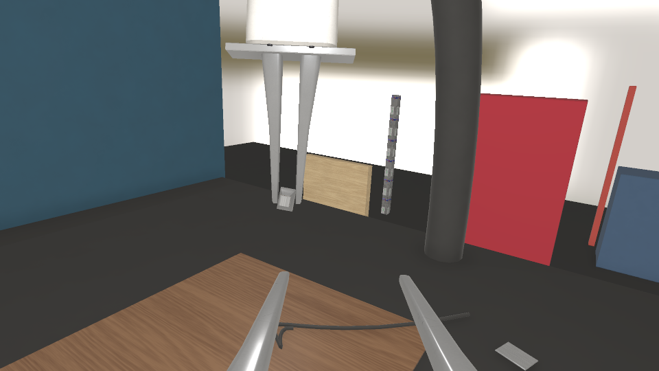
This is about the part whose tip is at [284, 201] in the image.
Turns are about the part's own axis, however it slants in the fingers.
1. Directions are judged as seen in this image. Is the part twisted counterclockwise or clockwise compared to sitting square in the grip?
clockwise

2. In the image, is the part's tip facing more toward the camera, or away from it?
toward
